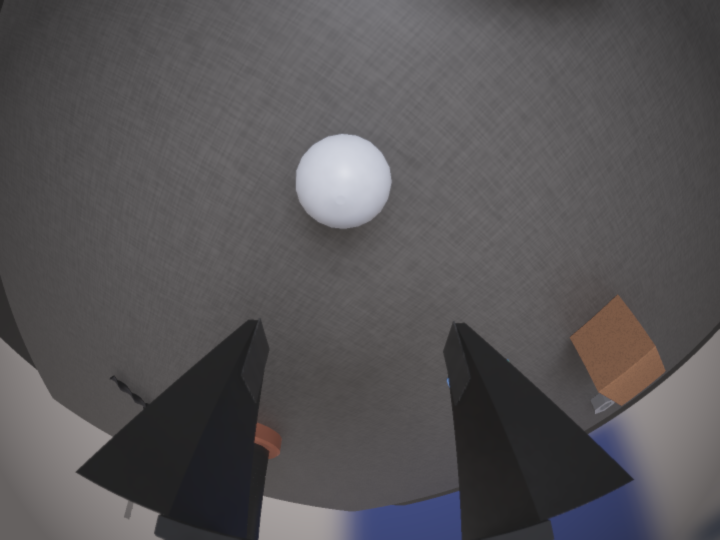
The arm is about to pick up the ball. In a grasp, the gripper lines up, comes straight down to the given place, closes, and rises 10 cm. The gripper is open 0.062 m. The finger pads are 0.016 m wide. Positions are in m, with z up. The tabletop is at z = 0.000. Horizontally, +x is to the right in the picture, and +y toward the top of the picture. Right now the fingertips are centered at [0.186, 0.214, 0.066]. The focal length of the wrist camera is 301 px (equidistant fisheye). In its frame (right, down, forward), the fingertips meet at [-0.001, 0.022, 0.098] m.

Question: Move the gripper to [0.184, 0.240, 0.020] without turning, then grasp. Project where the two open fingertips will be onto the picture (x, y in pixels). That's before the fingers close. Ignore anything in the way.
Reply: [275, 206] and [427, 208]

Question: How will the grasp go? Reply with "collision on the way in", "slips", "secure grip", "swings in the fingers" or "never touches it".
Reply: secure grip

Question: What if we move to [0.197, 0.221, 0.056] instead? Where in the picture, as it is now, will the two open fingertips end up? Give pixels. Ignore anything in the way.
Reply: [297, 301] and [473, 302]
